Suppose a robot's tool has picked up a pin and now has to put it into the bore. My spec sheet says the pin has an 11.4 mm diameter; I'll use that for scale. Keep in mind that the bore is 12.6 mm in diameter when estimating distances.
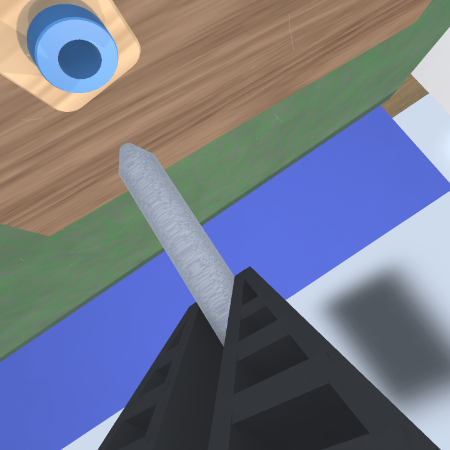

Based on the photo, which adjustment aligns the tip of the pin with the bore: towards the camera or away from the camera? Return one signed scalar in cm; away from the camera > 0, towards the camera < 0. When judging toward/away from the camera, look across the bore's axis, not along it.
-0.22
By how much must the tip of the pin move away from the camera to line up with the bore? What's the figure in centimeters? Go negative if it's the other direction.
-0.22
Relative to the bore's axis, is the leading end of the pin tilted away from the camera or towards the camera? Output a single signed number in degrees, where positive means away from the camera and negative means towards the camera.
1.3
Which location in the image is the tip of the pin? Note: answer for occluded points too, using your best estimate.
(126, 148)
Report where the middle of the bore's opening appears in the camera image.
(80, 60)
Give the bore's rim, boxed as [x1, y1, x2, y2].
[58, 39, 101, 79]
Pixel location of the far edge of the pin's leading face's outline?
(129, 151)
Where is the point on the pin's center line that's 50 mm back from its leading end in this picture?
(221, 298)
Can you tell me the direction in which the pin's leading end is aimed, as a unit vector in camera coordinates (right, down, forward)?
[-0.55, -0.81, 0.20]
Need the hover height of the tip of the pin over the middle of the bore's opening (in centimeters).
3.17 cm
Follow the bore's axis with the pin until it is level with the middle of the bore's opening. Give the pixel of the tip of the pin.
(77, 70)
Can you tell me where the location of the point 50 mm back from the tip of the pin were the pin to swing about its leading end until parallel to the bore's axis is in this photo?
(220, 298)
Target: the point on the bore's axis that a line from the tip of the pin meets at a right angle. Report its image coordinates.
(131, 139)
